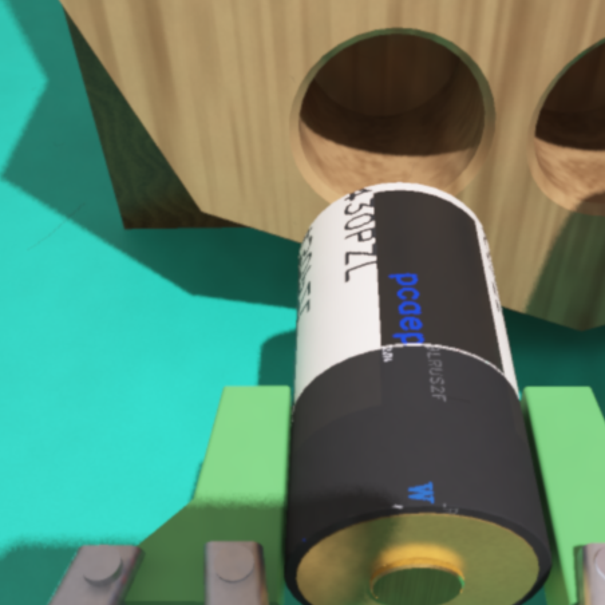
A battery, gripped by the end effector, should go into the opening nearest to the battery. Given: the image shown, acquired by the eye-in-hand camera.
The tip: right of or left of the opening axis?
left
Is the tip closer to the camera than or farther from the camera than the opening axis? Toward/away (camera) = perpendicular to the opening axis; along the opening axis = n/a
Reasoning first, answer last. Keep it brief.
Tip at (393, 263), opening at (391, 133)
Gap along the axis ≈ 24.8 mm
Pushed straight in, it lands at (387, 182)
Its miss has a component of 48.6 px farther from the camera
Scale that way ≈ 4.68 px/mm
Offset = 48.6 / 4.68 = 10.4 mm
Final answer: farther
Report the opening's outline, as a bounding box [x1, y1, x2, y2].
[298, 38, 486, 211]
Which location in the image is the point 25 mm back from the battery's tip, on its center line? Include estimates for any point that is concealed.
(400, 367)
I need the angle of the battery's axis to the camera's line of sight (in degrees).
39
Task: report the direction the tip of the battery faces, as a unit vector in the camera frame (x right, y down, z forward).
[0.00, -0.77, 0.64]
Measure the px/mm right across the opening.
5.4
